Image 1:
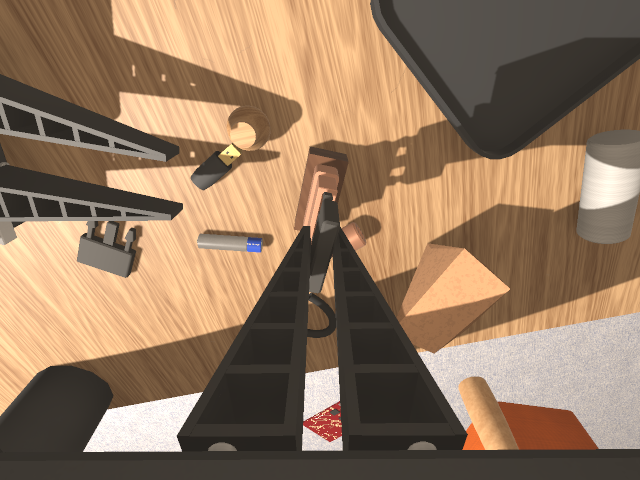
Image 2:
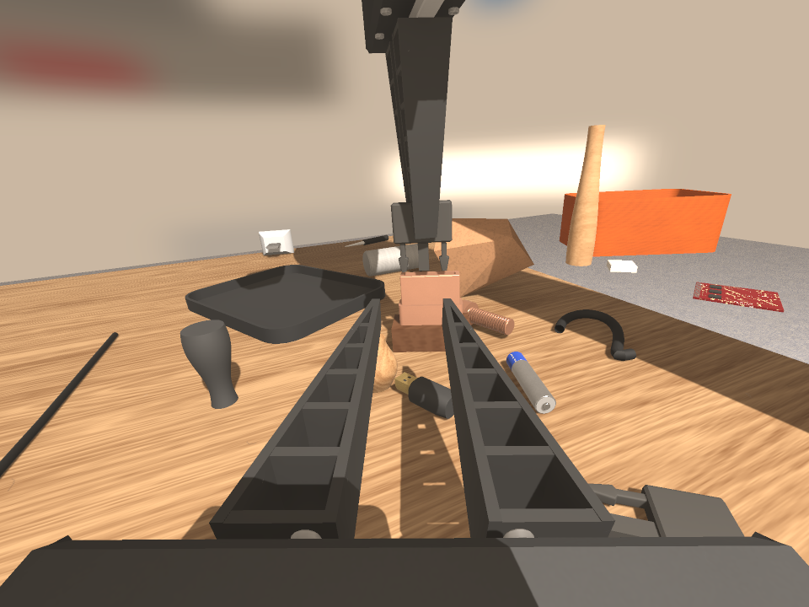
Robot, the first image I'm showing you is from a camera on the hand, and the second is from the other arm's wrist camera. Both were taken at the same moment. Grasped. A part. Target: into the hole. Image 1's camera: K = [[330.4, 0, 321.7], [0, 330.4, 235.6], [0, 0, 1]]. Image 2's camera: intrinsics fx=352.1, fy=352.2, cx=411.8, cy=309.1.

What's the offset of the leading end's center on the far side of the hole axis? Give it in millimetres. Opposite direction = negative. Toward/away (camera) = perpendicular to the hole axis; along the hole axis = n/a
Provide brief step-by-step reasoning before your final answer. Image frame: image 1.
Image 1: leading end at (321, 217), hole at (320, 221)
Image 2: leading end at (424, 270), hole at (429, 273)
Let g be the gap along the axis, d the offset away from image 1's camera, and s the offset to the right in image 1
s ≈ 0.6 mm
In image 1 it looks -2.0 mm out along the axis: 0.45 g + 0.89 d = -2.0
In image 2 it looks 2.2 mm out along the axis: 0.96 g + 0.07 d + 0.28 s = 2.2
Solving: g = 2.4 mm, d = -3.4 mm
Final answer: -3.4
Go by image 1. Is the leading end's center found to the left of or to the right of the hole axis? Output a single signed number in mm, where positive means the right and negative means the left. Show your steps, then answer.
Leading end at (321, 217), hole at (320, 221)
Gap along the axis ≈ 2.3 mm
Pushed straight in, it lands at (321, 215)
Its miss has a component of 1.2 px to the right
Scale that way ≈ 1.86 px/mm
Offset = 1.2 / 1.86 = 0.6 mm
Final answer: 0.6
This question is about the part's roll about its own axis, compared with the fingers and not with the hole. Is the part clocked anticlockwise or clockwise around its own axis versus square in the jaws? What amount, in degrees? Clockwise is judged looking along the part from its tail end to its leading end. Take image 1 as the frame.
clockwise, 13 degrees
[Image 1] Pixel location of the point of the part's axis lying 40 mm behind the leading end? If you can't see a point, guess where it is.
(321, 257)
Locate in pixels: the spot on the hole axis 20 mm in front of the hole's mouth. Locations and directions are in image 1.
(321, 239)
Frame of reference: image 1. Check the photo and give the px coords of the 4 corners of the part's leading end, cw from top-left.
(324, 191), (332, 193), (319, 241), (311, 239)
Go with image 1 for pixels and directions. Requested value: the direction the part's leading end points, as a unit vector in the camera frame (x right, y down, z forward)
[0.00, -0.48, 0.88]
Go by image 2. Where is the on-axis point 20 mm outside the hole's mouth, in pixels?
(428, 242)
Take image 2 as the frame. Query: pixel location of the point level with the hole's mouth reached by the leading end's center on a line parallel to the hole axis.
(424, 273)
